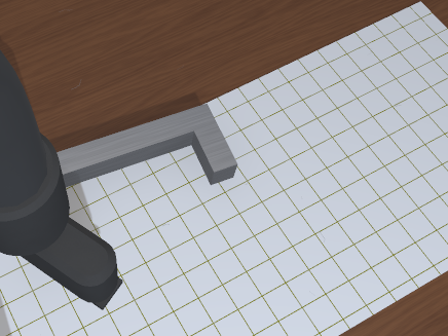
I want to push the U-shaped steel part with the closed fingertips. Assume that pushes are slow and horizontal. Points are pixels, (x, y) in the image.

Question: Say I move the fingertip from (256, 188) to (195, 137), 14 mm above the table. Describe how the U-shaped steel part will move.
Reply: It slides, and turns counterclockwise by about 15° (seen from above).
